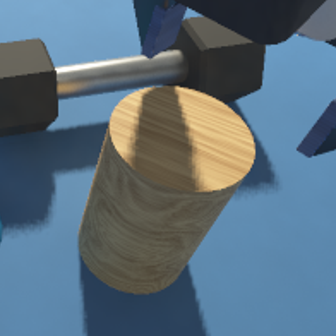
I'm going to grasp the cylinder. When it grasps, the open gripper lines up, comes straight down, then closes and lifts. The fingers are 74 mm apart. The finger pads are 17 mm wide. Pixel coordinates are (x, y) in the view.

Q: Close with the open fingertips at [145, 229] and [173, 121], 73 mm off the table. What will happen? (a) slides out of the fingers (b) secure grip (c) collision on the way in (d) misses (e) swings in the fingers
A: b
